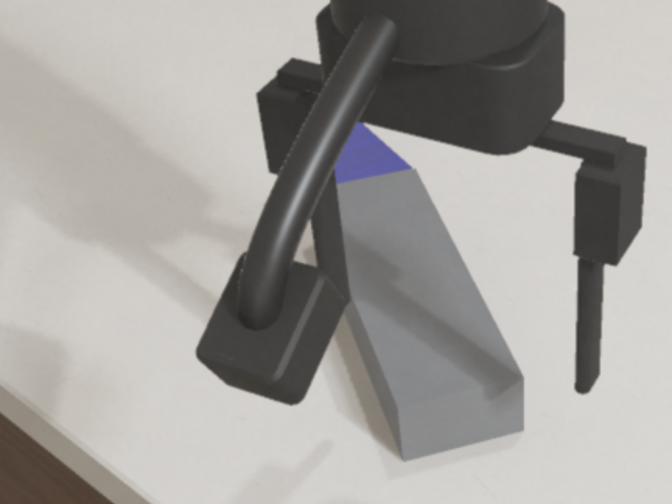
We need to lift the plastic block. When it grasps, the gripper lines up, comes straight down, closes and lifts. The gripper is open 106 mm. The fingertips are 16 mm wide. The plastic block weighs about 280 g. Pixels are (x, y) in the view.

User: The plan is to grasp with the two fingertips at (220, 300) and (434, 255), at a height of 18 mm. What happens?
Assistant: A finger hits the plastic block on the way in.
